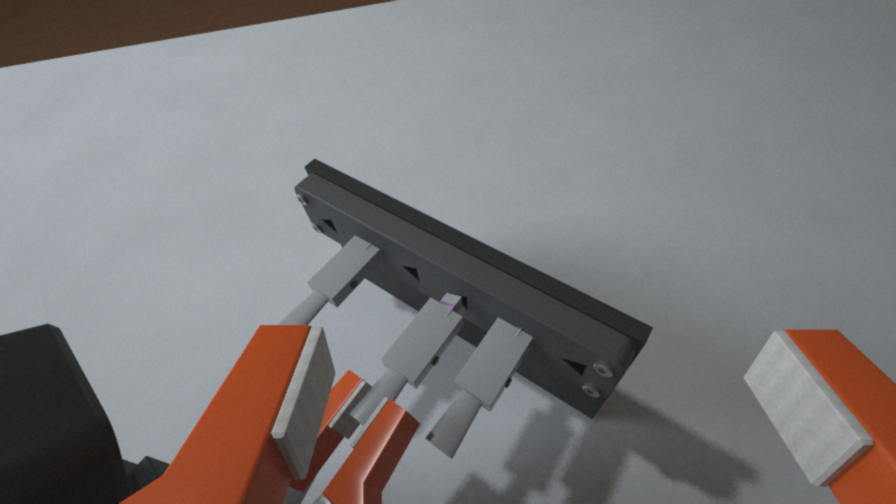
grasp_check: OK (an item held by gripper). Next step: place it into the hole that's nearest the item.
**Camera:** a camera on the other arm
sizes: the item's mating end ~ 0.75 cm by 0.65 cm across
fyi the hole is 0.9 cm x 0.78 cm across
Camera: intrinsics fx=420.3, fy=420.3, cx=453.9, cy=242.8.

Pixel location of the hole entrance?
(460, 300)
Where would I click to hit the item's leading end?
(456, 298)
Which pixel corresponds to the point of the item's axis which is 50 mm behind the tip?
(361, 422)
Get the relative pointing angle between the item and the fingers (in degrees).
4 degrees
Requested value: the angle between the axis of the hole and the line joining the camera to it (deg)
68 degrees
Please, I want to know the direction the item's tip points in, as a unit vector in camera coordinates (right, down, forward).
[0.57, -0.68, 0.46]
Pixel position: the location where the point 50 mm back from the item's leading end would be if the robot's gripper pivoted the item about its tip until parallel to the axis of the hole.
(361, 422)
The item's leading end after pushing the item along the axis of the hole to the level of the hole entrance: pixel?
(460, 294)
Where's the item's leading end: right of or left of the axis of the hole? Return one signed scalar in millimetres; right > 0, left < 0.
-1
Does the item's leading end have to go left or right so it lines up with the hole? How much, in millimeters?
right, 1 mm
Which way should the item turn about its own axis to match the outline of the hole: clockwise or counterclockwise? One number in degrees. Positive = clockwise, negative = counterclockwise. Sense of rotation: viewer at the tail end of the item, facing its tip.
-2
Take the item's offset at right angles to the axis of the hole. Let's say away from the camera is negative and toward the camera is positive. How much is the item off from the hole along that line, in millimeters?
+4 mm
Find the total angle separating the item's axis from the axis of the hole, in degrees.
0 degrees
